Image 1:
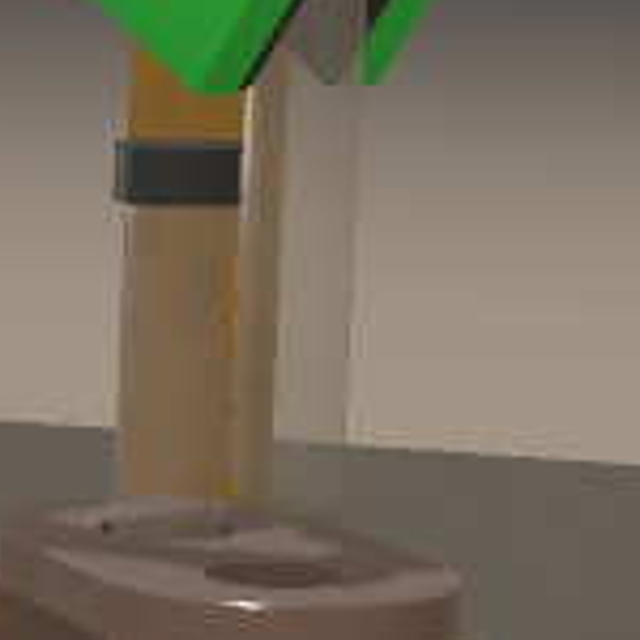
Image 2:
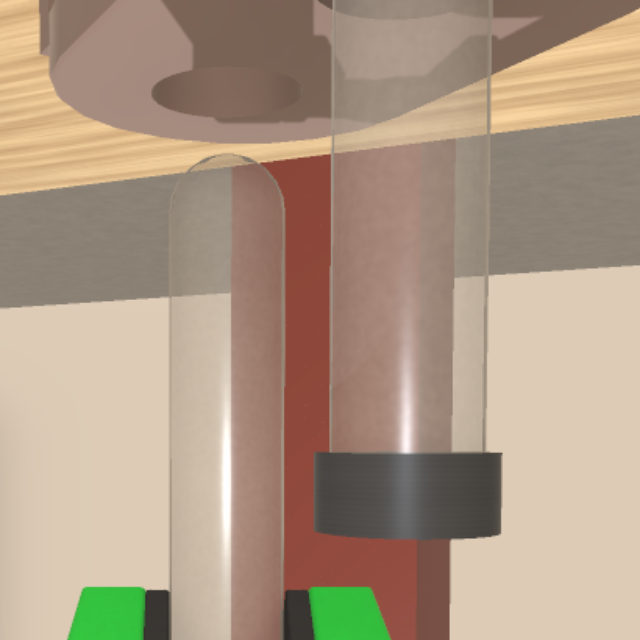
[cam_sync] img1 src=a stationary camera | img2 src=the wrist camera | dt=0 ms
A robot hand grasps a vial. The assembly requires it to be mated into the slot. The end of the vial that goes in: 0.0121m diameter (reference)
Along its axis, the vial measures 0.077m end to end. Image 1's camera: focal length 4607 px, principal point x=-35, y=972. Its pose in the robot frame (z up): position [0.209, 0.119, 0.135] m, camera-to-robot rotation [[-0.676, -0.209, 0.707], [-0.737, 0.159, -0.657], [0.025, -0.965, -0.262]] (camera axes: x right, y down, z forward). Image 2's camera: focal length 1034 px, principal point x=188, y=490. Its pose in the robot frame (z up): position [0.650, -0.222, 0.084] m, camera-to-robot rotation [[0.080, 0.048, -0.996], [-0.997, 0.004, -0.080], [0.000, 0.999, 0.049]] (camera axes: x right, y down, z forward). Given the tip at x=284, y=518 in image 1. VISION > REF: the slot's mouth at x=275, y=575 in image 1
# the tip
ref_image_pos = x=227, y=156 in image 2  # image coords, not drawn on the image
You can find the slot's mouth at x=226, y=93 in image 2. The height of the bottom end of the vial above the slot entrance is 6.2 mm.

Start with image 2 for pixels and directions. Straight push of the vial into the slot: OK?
Yes. It's lined up and straight, so slide it straight in.
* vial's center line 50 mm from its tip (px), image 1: x=305, y=39
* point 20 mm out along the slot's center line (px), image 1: x=283, y=387
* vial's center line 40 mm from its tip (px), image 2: x=226, y=540
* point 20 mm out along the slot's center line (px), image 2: x=226, y=290
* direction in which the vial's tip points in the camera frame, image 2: [0.00, -1.00, -0.05]
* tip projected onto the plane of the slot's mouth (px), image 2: x=227, y=96
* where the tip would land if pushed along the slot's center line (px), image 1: x=281, y=576
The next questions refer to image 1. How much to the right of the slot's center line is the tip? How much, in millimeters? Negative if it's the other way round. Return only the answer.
1
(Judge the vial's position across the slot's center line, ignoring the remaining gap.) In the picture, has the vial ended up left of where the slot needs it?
No
